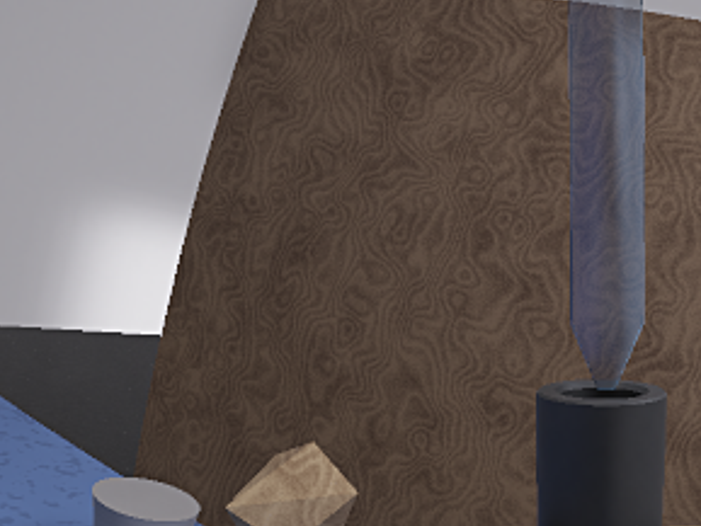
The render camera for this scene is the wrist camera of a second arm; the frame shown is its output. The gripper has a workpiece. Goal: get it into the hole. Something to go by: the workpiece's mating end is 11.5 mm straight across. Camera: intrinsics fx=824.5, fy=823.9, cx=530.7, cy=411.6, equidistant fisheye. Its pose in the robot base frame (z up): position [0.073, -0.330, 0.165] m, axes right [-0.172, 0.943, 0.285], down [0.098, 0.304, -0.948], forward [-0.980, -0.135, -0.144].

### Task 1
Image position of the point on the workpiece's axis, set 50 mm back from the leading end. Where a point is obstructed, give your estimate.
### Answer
[606, 70]

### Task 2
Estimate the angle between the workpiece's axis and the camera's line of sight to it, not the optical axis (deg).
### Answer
79°

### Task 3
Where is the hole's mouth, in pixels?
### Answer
[601, 389]

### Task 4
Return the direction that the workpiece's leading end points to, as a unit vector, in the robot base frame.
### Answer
[-0.11, 0.27, -0.96]

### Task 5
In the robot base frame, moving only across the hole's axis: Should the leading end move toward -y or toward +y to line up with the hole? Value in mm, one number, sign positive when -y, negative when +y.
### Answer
1

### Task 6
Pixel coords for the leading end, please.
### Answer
[606, 388]

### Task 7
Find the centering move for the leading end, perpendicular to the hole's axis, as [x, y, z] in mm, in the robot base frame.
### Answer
[0.2, -0.6, -0.2]

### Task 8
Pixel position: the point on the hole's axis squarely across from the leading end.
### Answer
[601, 388]

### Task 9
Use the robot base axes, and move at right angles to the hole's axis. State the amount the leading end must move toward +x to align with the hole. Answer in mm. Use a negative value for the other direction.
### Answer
0

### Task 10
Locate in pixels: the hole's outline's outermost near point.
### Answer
[601, 398]

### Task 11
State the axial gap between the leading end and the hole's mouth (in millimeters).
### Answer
0 mm
